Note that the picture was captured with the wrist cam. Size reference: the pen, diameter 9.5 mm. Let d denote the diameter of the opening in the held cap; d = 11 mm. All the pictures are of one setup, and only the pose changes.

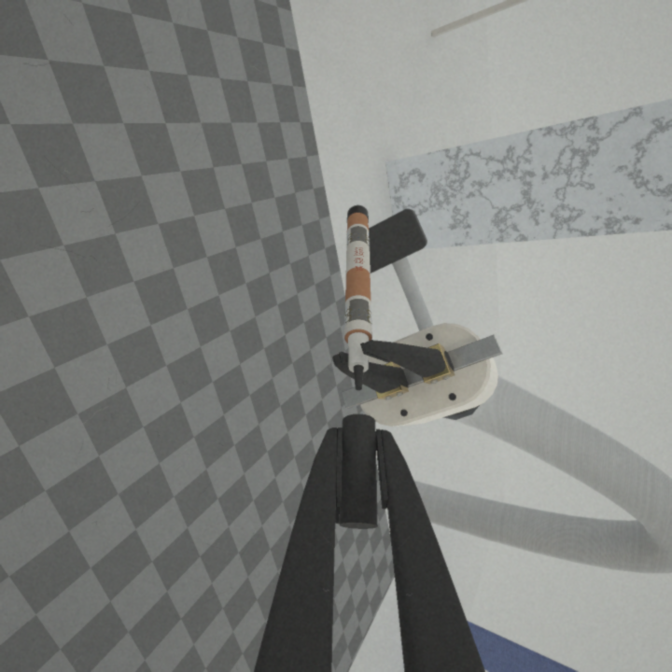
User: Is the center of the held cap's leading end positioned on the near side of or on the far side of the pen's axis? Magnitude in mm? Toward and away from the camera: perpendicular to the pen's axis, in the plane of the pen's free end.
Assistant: 0.6 mm to the near side
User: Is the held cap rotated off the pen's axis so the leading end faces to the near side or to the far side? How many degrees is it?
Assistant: 5 degrees to the near side
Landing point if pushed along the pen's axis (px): (358, 388)

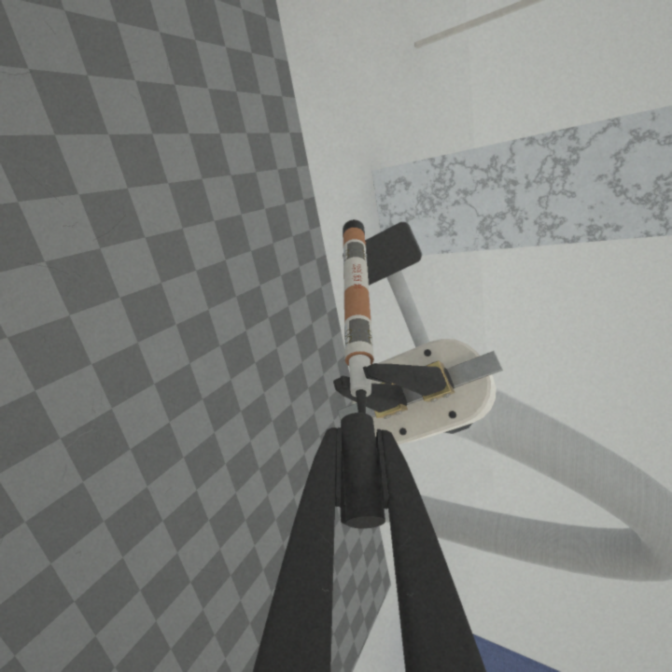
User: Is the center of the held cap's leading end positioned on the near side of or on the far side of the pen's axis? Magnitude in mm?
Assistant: 0.0 mm
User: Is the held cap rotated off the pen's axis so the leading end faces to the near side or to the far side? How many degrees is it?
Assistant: 1 degree to the far side
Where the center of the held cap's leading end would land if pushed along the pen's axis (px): (356, 415)

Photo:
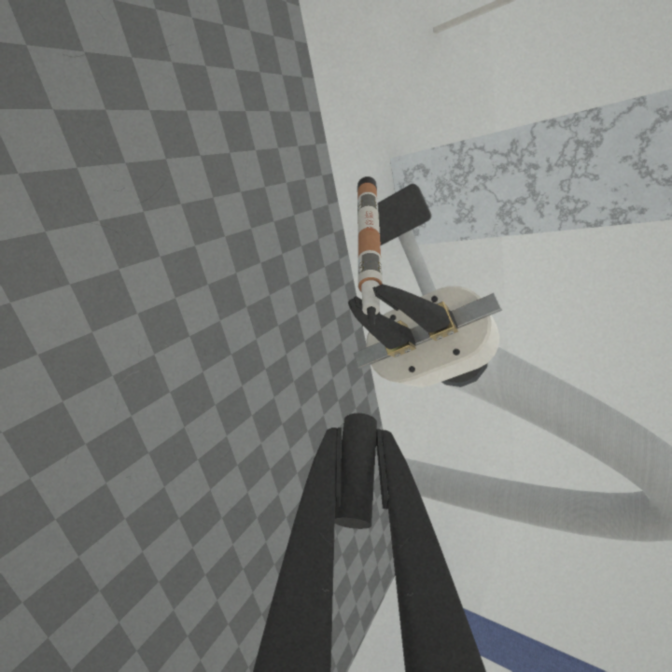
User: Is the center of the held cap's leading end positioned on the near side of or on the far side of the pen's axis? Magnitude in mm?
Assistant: 1.1 mm to the near side
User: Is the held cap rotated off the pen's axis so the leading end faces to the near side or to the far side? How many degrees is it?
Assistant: 0 degrees
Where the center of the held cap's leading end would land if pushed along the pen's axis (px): (359, 324)

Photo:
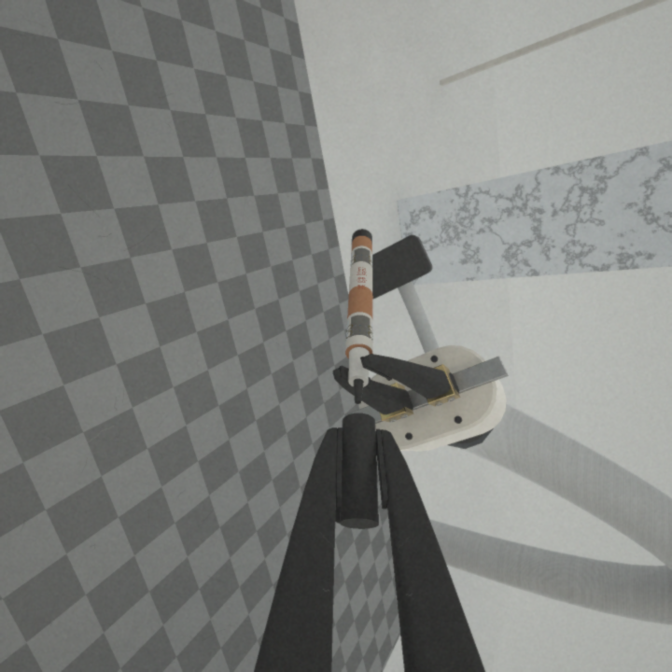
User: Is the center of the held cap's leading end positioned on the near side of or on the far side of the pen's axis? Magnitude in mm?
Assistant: 2.0 mm to the near side
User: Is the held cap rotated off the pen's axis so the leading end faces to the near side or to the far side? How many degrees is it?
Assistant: 5 degrees to the near side
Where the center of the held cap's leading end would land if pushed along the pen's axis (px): (359, 399)

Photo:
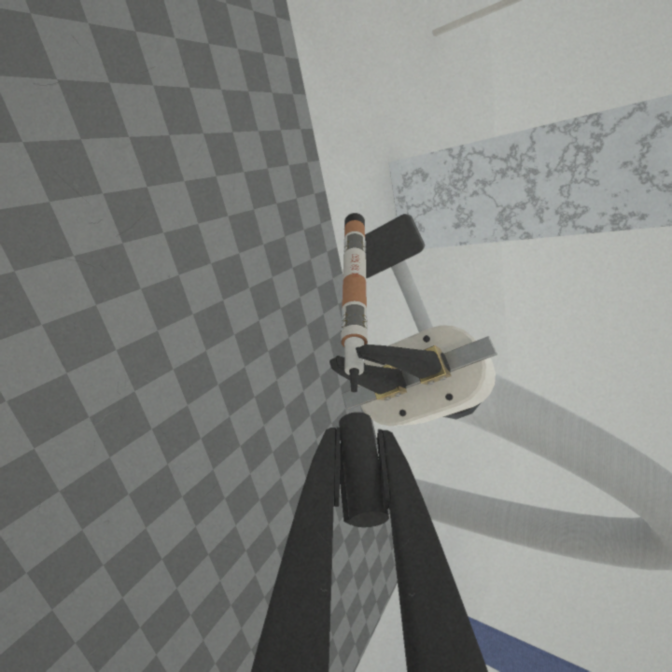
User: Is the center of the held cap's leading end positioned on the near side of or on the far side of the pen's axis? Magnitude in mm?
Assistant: 7.6 mm to the near side
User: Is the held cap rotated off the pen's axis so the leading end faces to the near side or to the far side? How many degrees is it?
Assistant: 6 degrees to the far side
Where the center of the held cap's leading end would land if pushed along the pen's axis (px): (355, 381)

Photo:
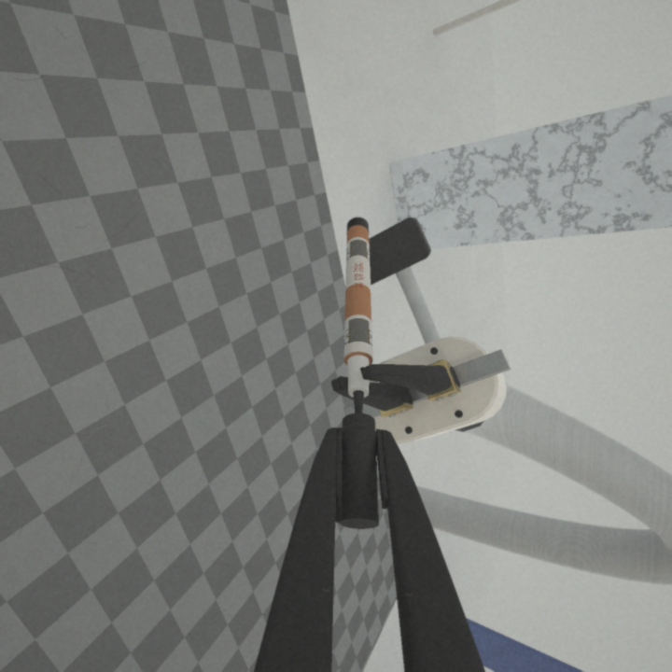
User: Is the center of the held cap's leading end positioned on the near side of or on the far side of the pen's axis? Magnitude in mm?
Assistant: 0.0 mm
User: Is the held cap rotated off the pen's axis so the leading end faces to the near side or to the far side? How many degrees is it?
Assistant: 0 degrees
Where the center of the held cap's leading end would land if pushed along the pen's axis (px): (358, 416)

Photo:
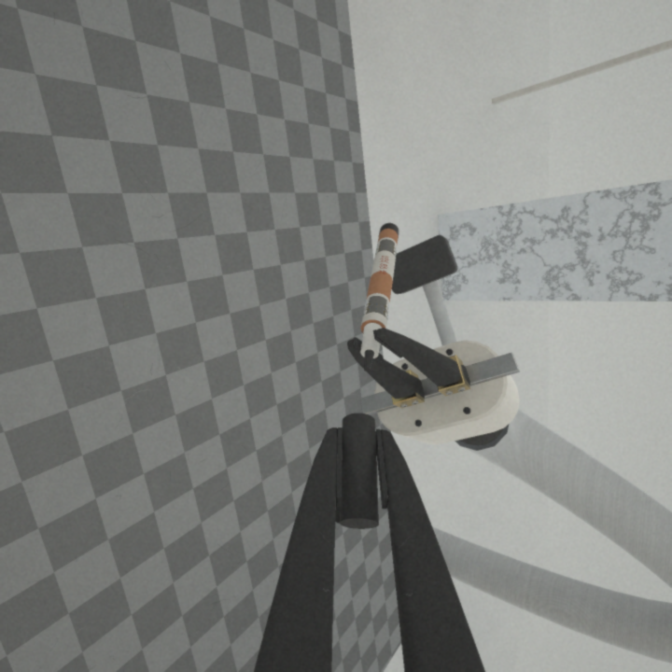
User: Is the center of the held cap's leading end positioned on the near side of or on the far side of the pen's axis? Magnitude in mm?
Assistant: 3.6 mm to the near side
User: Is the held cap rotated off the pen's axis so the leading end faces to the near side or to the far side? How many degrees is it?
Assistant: 6 degrees to the near side
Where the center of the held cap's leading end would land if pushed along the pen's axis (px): (367, 364)

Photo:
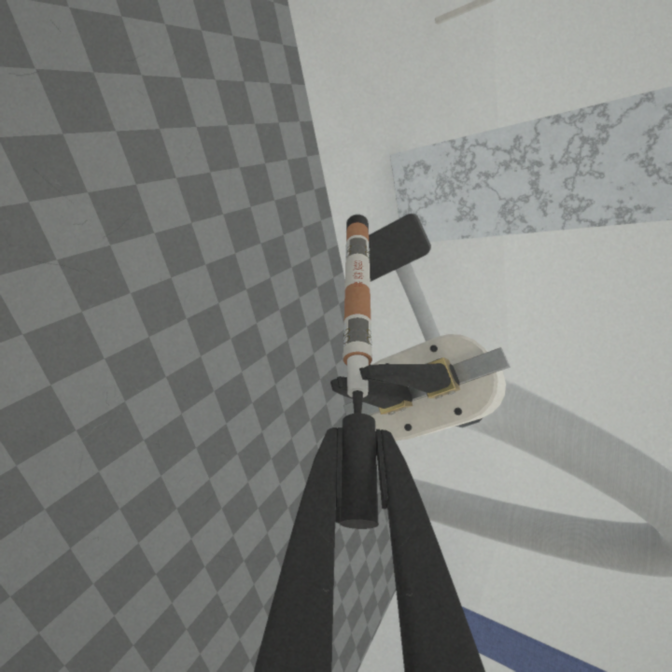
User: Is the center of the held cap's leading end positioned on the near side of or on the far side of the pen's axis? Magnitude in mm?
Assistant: 0.5 mm to the near side
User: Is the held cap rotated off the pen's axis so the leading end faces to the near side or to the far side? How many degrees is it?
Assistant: 0 degrees
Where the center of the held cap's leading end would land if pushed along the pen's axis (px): (358, 416)
